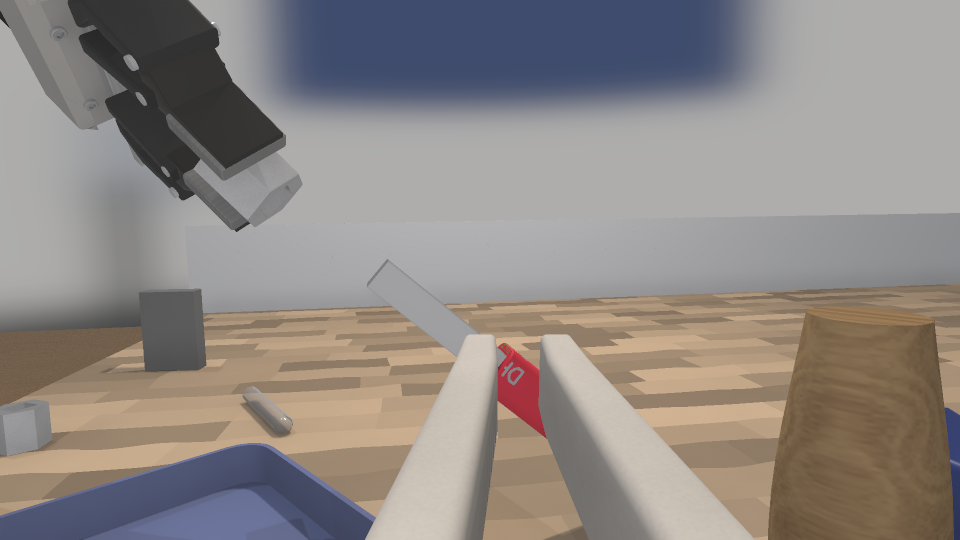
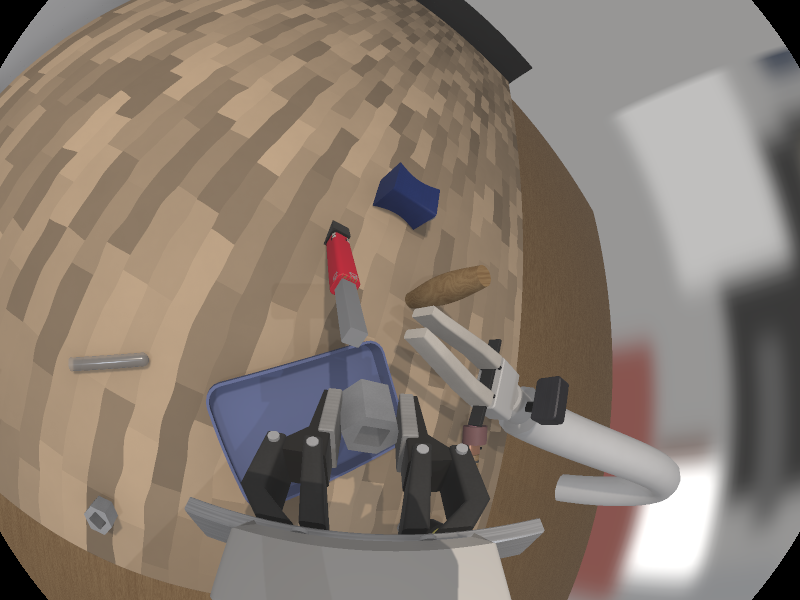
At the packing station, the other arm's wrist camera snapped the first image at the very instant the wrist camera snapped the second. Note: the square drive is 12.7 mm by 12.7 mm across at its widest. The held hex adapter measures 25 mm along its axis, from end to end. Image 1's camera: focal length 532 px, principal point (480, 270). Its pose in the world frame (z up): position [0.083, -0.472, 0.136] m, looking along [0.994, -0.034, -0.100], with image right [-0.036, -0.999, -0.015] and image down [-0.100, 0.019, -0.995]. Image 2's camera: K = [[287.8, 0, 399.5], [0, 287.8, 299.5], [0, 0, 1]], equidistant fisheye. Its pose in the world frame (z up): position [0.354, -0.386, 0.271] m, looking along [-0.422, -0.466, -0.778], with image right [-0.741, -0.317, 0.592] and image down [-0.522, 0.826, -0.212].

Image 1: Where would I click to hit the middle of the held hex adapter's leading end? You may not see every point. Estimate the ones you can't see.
(276, 201)

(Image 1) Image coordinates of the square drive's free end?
(377, 272)

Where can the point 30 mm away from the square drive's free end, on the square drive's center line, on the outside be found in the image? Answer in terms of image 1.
(314, 222)

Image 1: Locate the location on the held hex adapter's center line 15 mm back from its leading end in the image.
(246, 172)

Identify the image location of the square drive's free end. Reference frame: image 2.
(354, 337)

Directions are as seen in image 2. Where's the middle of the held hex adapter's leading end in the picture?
(366, 398)

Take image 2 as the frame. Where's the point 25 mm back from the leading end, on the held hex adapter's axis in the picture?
(371, 436)

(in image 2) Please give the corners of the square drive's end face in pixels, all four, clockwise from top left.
(350, 327), (368, 333), (358, 348), (340, 341)

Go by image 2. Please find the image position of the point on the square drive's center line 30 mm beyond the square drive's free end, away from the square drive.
(362, 373)

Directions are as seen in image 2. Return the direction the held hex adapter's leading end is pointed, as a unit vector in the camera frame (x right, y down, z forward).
[-0.18, -0.42, 0.89]

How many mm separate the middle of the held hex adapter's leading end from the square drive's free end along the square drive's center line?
44.9 mm

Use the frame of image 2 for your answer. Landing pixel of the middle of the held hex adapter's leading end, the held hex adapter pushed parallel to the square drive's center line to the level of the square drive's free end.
(354, 341)

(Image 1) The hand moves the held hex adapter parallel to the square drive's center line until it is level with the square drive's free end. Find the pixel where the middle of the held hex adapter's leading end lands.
(373, 277)

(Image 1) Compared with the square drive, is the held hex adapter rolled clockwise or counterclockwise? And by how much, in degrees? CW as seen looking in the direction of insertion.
Counterclockwise, 9°

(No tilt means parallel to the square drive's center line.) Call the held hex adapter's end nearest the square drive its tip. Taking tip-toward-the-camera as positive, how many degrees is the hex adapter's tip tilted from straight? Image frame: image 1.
8 degrees

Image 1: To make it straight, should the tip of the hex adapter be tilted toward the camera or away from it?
The tip should be tilted 8° away from the camera.
